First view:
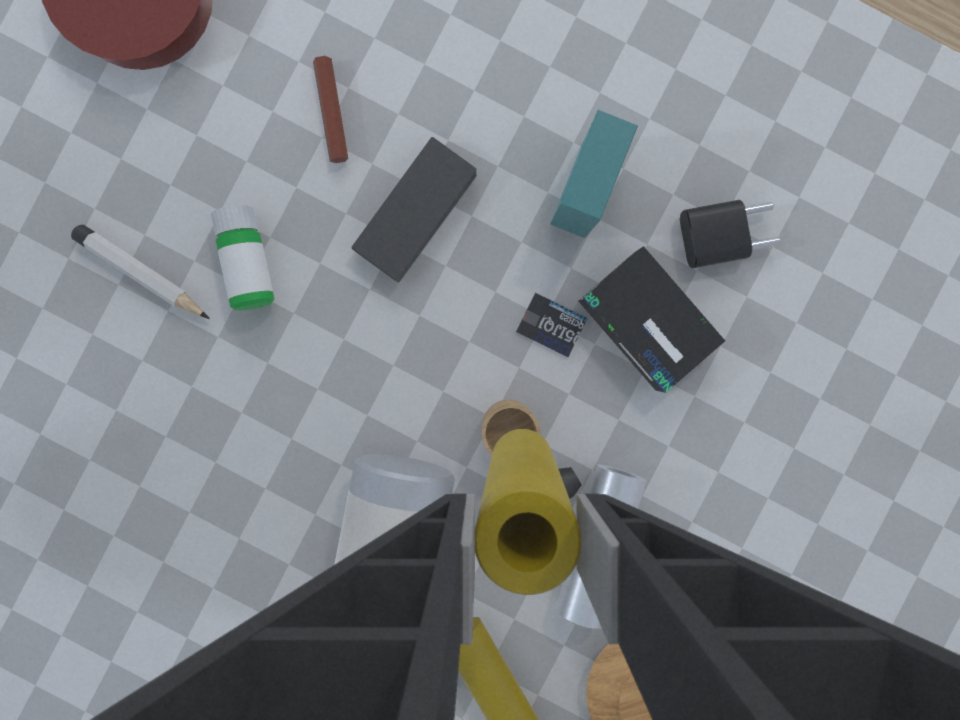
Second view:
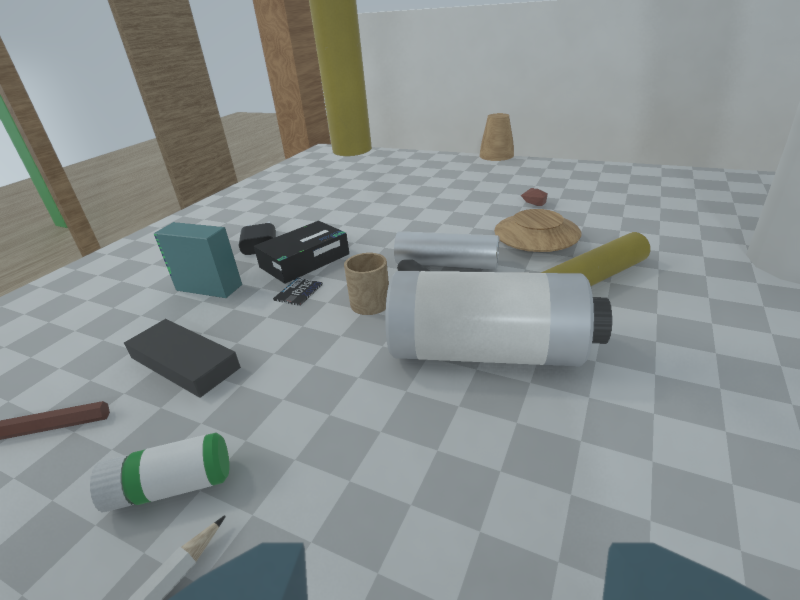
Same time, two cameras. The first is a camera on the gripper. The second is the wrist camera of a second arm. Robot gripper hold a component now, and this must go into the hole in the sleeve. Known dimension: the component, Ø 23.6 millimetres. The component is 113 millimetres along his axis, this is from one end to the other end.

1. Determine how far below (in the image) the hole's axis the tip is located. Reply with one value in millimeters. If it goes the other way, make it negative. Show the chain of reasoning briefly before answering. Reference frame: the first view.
Tip at (522, 459), hole at (511, 433)
Gap along the axis ≈ 76.0 mm
Pushed straight in, it lands at (513, 435)
Its miss has a component of 1.4 px toward the bottom of the picture
Scale that way ≈ 2.0 px/mm
Offset = 1.4 / 2.0 = 0.7 mm
Answer: 0.7
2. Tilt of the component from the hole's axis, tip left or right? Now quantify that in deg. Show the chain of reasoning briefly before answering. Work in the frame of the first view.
Tip at (522, 459)
50 mm back along its center line: (523, 484)
If it were straight, that would be at (531, 484)
The difference has a component of 7.5 px left
At about 3.21 px/mm, that's 7.5 / 3.21 = 2.3 mm
Its tail end leans asin(2.3 / 50) = 3° that way, so its tip points right
Answer: right, 3°
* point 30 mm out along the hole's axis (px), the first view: (513, 441)
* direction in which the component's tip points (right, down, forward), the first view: [0.05, 0.00, 1.00]
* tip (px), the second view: (352, 149)
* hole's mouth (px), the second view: (365, 262)
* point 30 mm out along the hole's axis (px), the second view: (360, 221)
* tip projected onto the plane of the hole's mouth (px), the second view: (366, 261)
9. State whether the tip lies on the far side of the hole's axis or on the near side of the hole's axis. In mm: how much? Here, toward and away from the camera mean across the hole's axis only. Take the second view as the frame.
far side, 1.2 mm
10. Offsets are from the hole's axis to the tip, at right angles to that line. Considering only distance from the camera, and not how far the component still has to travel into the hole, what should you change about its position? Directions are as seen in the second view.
Move it closer to the camera
